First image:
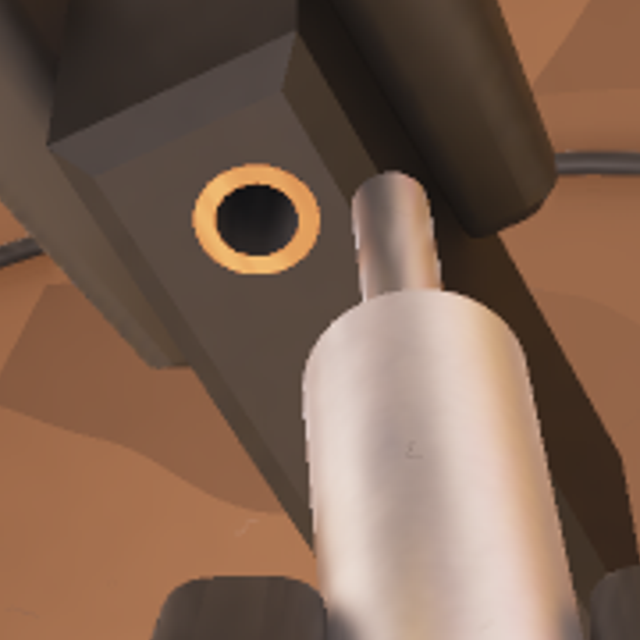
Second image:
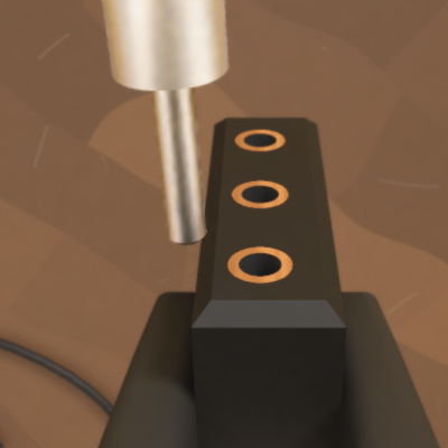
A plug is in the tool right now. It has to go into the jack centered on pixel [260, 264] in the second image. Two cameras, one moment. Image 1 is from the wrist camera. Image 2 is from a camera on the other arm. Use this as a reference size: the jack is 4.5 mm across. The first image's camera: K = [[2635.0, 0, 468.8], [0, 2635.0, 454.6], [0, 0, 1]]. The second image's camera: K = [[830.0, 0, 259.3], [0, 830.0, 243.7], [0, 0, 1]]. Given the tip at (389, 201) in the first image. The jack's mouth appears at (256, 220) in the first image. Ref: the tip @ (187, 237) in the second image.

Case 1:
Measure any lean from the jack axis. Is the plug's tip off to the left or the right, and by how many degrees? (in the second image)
The right, 2°
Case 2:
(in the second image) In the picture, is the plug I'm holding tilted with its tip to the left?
No
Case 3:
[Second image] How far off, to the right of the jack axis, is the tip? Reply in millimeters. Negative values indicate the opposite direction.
-7.4
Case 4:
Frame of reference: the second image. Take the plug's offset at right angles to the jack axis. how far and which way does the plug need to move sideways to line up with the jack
7.4 mm right
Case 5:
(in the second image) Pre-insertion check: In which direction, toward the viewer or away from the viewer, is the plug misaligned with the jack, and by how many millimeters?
Away from the viewer, 1.1 mm
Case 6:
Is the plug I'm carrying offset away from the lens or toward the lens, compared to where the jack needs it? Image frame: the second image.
It's offset away from the lens.
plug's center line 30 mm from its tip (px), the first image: (437, 537)
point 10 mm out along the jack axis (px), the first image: (255, 319)
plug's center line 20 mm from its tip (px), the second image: (168, 48)
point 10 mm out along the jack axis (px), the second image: (260, 178)
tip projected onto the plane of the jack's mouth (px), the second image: (188, 260)
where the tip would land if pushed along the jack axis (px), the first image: (387, 175)
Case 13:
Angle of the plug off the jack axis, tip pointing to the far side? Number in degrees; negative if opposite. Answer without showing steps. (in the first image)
1
